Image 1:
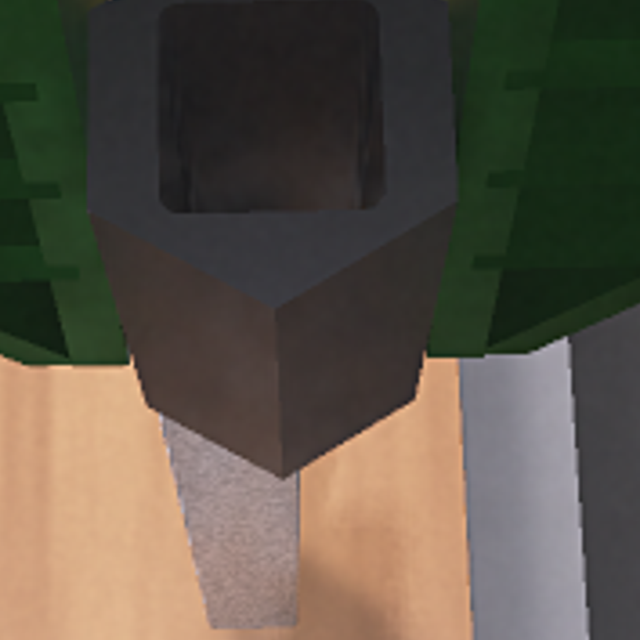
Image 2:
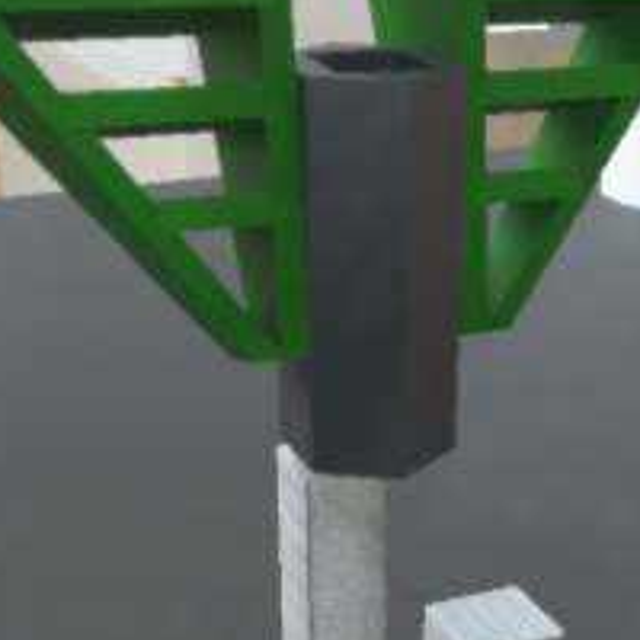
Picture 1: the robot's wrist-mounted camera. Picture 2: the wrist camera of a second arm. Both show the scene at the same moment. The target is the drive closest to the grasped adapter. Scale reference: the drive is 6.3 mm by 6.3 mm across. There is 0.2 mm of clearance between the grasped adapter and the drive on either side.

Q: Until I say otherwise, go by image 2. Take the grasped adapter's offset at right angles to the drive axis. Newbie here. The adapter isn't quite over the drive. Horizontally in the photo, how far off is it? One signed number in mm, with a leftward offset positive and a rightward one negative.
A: -2.6 mm
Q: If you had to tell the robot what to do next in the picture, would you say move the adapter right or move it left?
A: I'd say move it left.
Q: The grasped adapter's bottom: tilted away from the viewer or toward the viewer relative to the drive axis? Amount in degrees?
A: 1° away
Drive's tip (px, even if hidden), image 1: (224, 309)
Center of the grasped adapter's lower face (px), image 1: (279, 329)
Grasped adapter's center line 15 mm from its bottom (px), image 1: (274, 224)
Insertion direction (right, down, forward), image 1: [0.01, 0.33, 0.94]
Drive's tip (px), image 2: (332, 456)
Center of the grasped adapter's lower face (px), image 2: (367, 446)
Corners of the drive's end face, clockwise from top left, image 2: (275, 446), (356, 433), (389, 465), (306, 480)
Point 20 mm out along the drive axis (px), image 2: (328, 182)
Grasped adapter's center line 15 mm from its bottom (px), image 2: (368, 246)
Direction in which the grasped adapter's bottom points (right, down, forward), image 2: [-0.06, 0.89, 0.46]
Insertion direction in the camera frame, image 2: [-0.05, 0.90, 0.44]
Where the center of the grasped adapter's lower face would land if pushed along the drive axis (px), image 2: (367, 457)
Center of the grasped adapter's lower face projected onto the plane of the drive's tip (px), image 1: (279, 335)
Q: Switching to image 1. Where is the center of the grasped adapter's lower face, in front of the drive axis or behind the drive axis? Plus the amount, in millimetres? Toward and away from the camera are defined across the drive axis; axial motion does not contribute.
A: 1.3 mm in front
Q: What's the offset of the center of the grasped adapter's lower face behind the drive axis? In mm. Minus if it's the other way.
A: -1.3
